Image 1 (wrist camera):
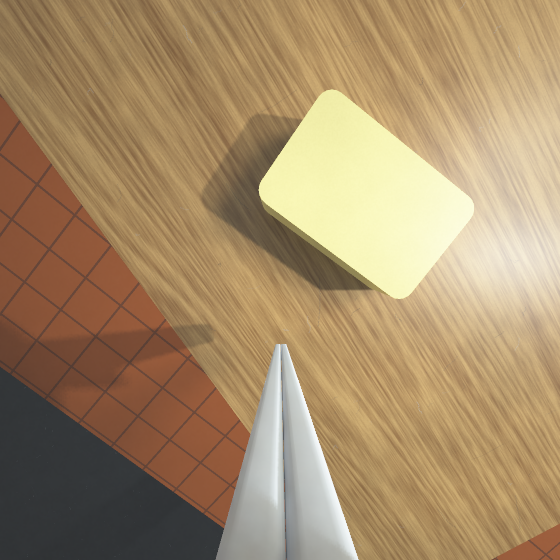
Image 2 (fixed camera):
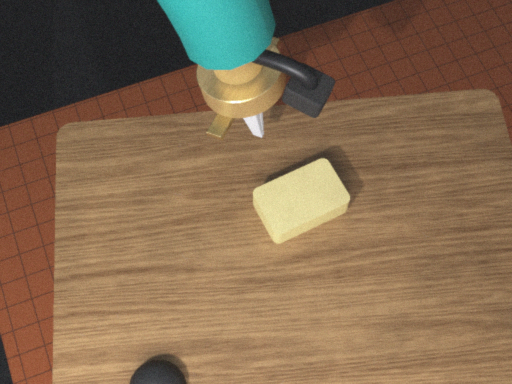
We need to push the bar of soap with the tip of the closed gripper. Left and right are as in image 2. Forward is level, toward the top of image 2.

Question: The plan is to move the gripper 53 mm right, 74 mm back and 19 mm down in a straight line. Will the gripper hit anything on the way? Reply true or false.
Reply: true
